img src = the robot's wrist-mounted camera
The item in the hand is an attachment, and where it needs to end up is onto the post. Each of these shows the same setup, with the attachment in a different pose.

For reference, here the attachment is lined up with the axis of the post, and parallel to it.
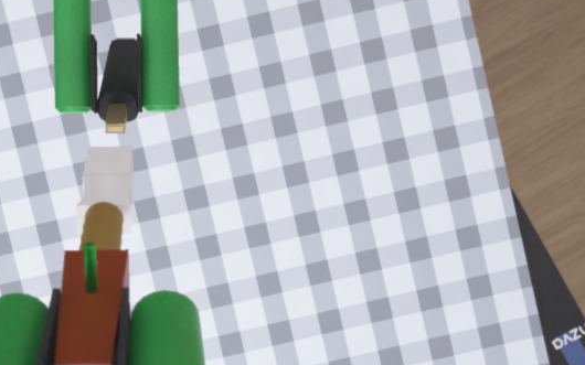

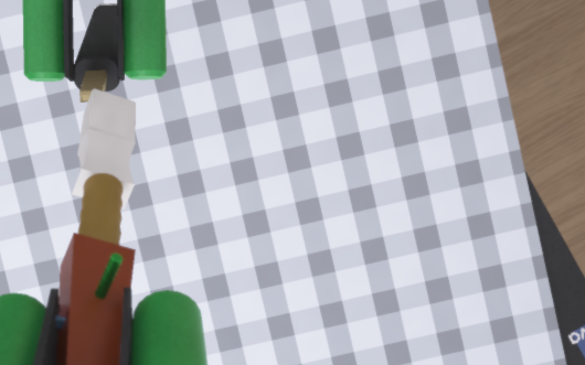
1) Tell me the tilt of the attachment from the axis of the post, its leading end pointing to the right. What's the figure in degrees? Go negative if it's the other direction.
-3
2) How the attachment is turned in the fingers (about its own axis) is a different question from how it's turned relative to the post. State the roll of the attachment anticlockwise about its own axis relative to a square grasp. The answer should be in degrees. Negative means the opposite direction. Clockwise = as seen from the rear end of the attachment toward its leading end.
-21
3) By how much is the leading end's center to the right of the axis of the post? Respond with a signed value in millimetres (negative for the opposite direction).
4.9
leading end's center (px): (109, 108)

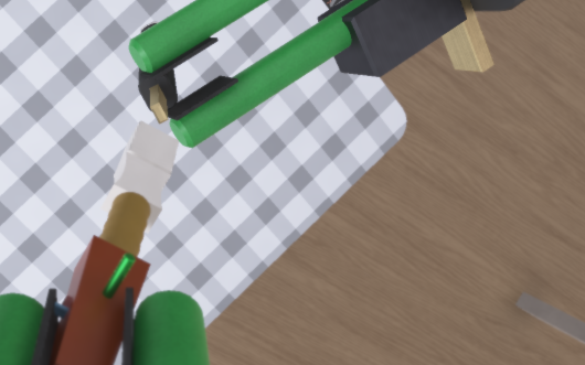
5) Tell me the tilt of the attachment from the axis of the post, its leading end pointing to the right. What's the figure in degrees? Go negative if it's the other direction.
8
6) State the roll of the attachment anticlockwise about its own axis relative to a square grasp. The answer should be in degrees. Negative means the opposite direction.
-28
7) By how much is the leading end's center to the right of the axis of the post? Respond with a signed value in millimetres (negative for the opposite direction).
-1.9
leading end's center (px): (152, 143)
